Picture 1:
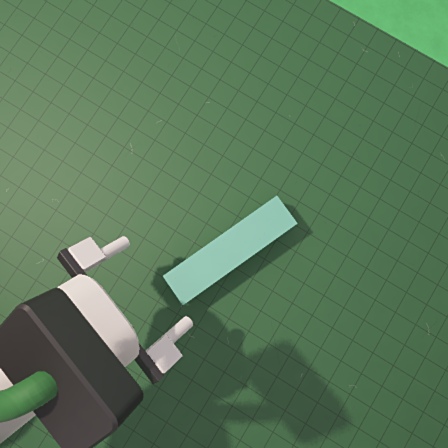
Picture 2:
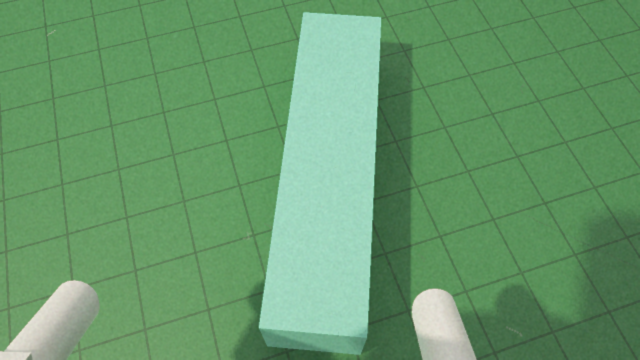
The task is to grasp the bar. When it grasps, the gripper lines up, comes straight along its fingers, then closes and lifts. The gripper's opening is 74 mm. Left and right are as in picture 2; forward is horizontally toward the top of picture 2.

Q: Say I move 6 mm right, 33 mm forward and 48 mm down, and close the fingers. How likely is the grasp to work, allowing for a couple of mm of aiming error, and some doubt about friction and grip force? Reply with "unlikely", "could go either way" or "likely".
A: likely
